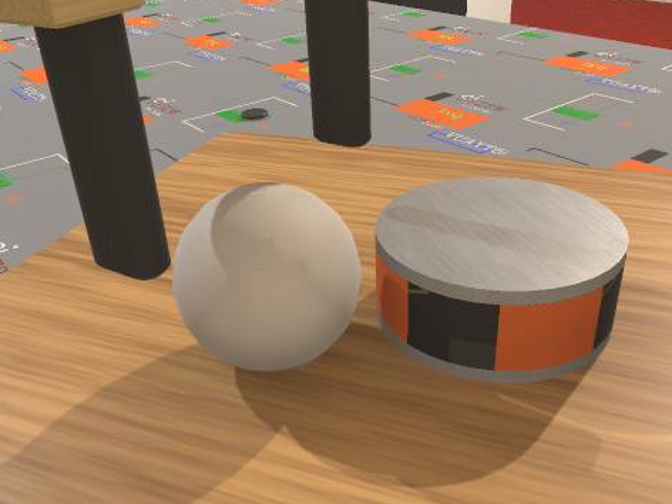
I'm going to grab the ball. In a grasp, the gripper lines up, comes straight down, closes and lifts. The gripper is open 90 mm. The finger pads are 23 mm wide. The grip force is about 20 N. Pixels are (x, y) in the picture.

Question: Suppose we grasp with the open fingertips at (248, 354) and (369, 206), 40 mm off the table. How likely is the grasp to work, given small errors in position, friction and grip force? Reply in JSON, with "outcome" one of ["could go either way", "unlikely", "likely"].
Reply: {"outcome": "could go either way"}
